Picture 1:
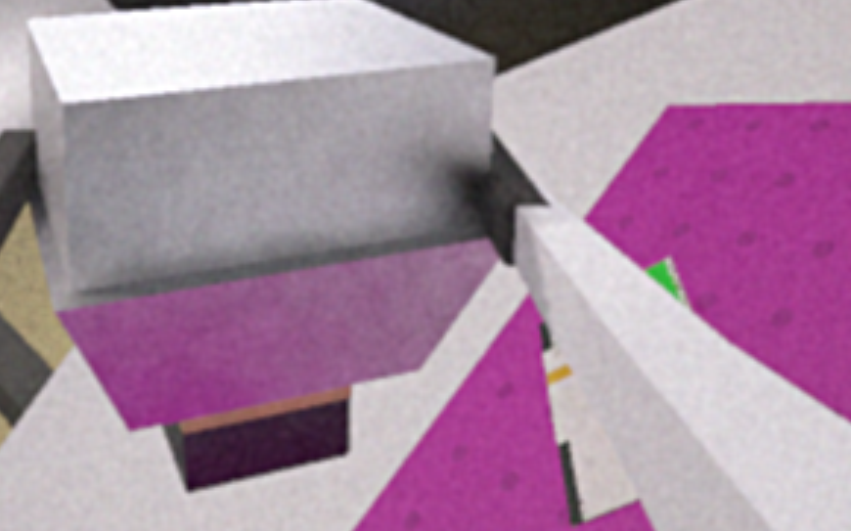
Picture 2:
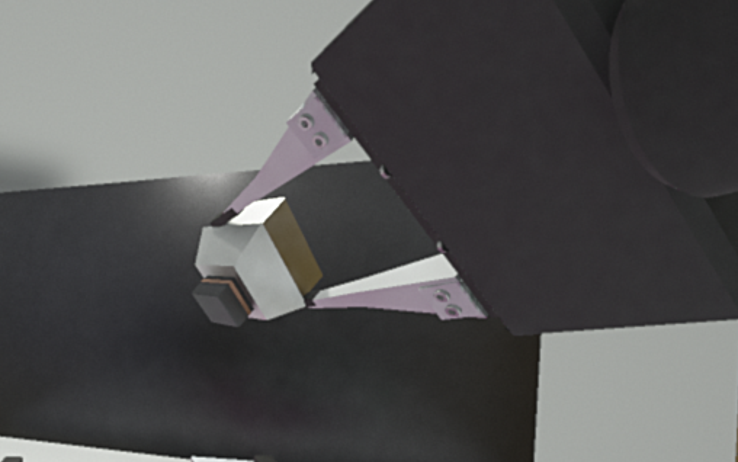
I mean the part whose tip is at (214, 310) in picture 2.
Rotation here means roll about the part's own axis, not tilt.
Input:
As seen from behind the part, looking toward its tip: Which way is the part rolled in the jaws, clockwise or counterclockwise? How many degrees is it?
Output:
Counterclockwise, 18.3°
